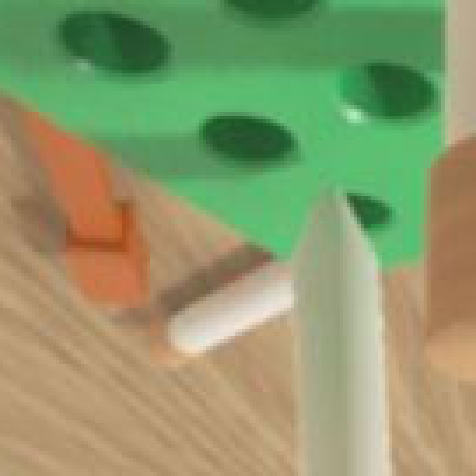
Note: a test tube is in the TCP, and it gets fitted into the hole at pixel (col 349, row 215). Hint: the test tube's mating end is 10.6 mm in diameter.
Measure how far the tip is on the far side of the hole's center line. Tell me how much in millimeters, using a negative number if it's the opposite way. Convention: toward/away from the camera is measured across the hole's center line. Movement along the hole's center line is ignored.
-14.8
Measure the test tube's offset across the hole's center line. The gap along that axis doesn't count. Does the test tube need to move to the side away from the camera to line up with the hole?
Yes
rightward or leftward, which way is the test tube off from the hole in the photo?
leftward
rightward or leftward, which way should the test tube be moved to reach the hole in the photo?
rightward
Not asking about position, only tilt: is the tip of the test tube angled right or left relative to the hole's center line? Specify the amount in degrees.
left, 4°
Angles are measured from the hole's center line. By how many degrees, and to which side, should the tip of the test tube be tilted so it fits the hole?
4° to the right
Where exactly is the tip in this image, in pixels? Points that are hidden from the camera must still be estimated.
[330, 191]
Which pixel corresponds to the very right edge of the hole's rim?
[390, 219]
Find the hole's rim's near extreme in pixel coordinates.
[350, 195]
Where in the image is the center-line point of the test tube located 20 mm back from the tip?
[338, 345]
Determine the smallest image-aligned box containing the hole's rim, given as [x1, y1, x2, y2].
[308, 195, 390, 234]
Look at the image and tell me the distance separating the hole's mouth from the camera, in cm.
17.0 cm
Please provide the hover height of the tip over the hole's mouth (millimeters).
4.6 mm
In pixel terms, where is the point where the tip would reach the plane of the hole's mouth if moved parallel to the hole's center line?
[331, 156]
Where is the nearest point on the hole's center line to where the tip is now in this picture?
[348, 247]
